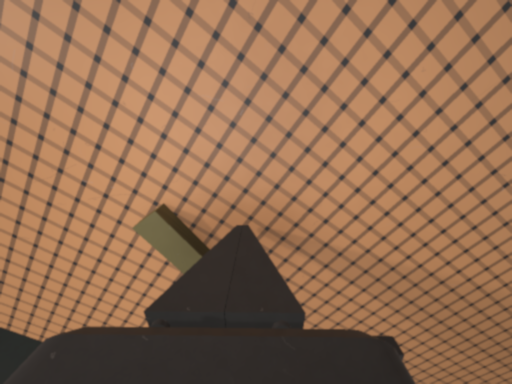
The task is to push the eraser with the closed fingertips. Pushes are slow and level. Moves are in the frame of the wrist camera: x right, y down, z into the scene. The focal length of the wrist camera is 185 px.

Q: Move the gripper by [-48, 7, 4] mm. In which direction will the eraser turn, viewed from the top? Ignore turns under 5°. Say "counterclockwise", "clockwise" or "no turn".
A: counterclockwise

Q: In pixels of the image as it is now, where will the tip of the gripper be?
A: [176, 236]

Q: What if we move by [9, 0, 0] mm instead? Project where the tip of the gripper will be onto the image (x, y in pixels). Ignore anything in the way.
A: [255, 227]
